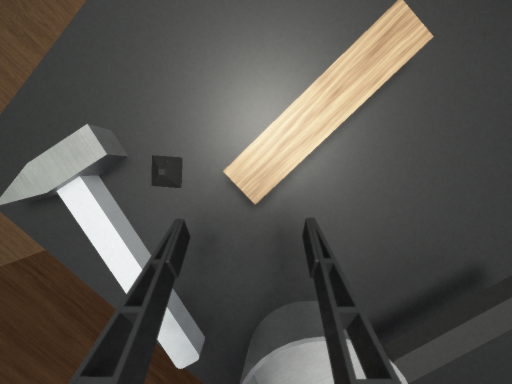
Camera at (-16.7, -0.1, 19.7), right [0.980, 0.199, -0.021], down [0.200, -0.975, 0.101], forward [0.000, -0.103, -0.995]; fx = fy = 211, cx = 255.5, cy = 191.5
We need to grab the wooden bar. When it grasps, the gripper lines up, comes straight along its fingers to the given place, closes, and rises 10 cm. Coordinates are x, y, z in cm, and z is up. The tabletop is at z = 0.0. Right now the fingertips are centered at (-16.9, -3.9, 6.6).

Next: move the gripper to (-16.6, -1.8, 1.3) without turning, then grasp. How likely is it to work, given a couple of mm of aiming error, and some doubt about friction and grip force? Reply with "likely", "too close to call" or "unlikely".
unlikely
